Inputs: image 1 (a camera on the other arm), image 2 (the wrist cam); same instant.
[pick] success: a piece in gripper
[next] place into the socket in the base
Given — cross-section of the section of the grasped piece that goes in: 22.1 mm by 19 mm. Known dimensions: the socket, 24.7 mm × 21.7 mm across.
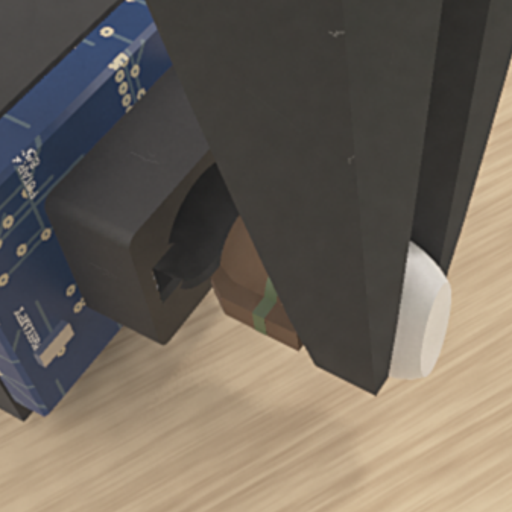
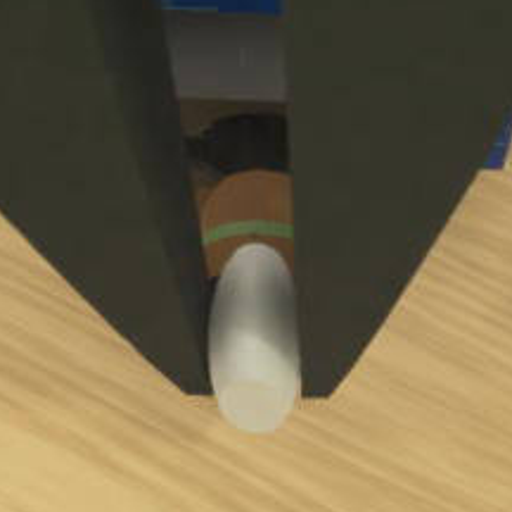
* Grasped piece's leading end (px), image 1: [247, 241]
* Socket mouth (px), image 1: [210, 224]
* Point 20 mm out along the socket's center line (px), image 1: [313, 272]
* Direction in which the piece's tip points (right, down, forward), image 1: [-0.87, -0.43, 0.23]
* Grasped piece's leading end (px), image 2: [265, 196]
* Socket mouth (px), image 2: [267, 156]
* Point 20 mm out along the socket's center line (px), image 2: [261, 269]
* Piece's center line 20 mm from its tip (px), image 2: [258, 313]
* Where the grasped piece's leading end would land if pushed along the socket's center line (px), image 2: [267, 156]
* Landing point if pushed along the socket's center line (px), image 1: [210, 224]
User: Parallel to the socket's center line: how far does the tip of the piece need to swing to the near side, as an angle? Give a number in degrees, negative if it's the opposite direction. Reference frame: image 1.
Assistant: -0.1
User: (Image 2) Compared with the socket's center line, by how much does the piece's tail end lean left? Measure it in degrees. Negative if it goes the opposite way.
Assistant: 0.1
